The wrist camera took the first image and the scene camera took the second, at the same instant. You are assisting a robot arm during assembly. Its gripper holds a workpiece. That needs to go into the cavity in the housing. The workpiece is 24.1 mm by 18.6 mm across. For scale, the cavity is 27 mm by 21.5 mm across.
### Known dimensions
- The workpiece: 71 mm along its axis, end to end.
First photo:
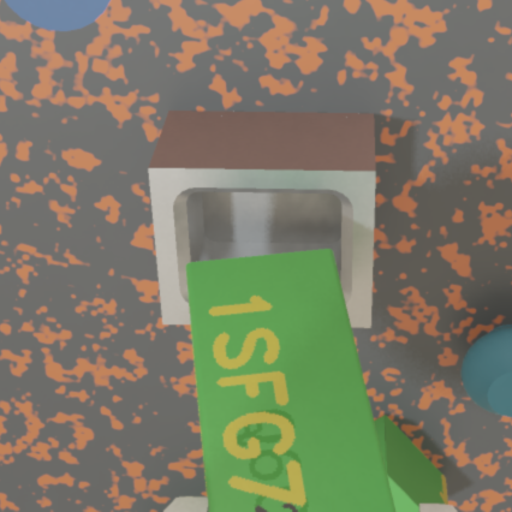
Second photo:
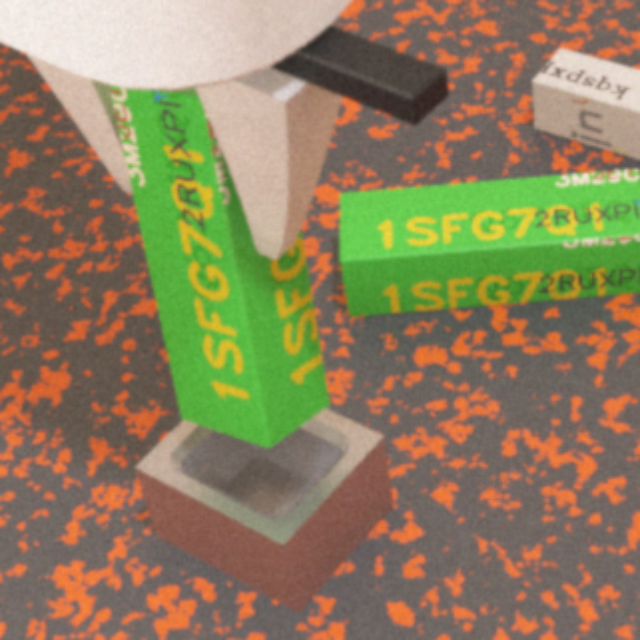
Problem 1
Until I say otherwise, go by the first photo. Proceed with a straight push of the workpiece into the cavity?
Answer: No. Tilt the workpiece's rear end 13° to the left and 11° nearer to the camera, pivoting on its tip. Shift the workpiece 1 mm nearer to the camera. Then push it straight in.
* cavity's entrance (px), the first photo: (264, 251)
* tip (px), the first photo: (260, 293)
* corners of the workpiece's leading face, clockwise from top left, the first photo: (185, 262), (333, 247), (329, 322), (191, 337)
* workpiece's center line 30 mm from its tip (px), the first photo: (285, 444)
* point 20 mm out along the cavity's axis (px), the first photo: (254, 320)
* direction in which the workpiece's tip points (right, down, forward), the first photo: [-0.17, -0.66, 0.73]
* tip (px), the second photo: (255, 411)
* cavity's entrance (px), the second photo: (259, 451)
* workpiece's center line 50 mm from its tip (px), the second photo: (211, 179)
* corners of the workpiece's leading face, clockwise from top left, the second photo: (179, 418), (243, 376), (332, 404), (269, 449)
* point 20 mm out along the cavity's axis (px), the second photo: (244, 383)
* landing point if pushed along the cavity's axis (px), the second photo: (264, 446)
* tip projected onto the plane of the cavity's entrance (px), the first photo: (265, 258)
